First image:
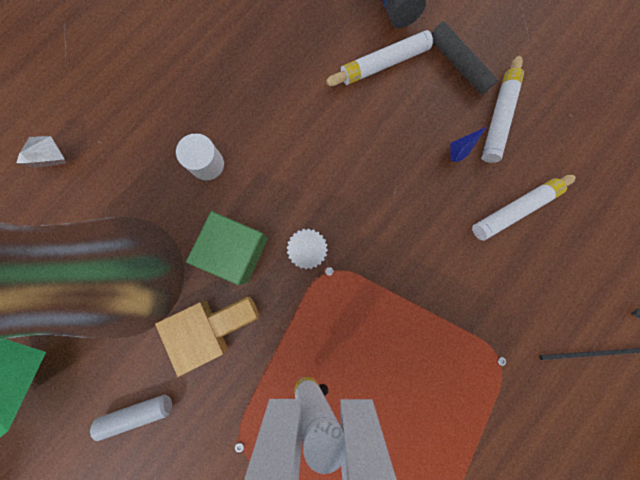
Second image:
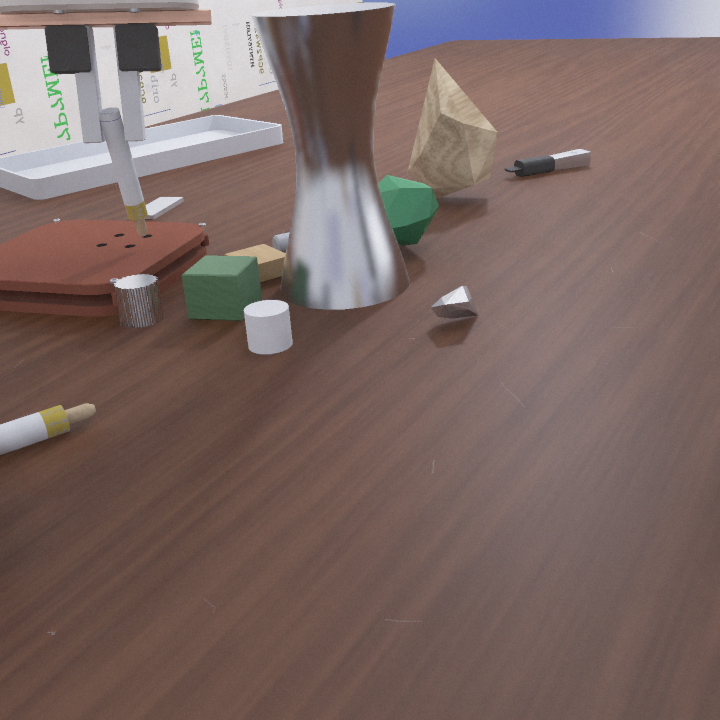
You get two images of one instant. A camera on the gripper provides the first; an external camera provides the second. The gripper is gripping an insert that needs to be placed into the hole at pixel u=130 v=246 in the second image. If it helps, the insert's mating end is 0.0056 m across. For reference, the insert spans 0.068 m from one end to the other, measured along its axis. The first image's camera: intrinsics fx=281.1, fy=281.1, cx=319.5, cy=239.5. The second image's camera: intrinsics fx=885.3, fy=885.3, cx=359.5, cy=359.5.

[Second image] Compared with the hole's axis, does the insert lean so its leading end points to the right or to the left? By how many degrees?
Right, 5°
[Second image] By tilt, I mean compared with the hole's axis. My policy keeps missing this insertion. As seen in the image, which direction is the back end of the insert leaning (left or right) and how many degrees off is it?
Left, 5 degrees
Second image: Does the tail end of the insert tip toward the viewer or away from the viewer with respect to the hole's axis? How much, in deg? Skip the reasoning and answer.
Toward, 10°
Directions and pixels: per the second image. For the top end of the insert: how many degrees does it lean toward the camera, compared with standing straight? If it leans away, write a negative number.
+10°
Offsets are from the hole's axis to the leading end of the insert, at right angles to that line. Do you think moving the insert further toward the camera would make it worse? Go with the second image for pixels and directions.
Yes
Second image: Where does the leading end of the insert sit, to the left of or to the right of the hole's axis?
Right
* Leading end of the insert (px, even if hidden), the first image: (304, 384)
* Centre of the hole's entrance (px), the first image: (322, 390)
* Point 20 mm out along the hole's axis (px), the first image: (325, 410)
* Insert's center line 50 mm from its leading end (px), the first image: (316, 420)
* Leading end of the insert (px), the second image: (143, 235)
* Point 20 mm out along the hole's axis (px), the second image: (123, 210)
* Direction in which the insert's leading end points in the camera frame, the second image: [0.11, 0.81, 0.58]
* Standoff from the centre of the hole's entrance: 0.69 cm
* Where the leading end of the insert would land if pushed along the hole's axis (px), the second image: (145, 247)
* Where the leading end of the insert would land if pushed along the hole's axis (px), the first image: (304, 378)
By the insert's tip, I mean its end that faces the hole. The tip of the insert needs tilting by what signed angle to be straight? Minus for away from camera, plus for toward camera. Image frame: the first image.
+10°
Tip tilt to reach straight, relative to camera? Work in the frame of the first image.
10° toward the camera.
